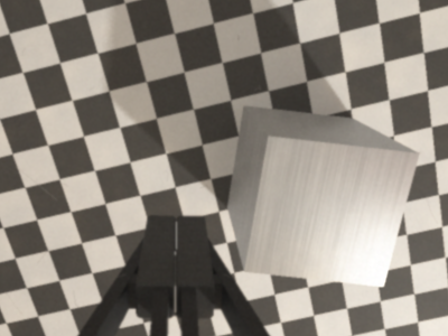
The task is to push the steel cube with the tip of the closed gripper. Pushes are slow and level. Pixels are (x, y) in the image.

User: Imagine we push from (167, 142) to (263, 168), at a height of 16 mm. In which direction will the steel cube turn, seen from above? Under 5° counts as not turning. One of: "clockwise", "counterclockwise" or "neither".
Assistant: neither
